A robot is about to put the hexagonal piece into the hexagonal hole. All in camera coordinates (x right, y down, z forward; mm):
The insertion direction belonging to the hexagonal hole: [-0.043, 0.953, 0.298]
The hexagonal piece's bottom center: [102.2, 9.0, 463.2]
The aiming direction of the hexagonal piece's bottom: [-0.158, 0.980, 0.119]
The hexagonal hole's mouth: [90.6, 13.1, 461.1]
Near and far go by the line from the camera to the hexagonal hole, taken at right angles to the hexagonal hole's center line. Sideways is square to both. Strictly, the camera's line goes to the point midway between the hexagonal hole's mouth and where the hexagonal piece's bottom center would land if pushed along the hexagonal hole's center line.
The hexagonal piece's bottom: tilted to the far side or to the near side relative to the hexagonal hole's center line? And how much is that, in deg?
near side, 12°
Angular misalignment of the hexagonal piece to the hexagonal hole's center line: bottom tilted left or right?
left
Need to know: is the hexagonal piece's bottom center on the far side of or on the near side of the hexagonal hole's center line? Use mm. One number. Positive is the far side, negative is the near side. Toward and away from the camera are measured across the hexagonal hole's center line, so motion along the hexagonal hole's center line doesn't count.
+5.8
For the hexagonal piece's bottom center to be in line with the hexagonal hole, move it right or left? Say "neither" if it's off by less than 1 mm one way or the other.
left
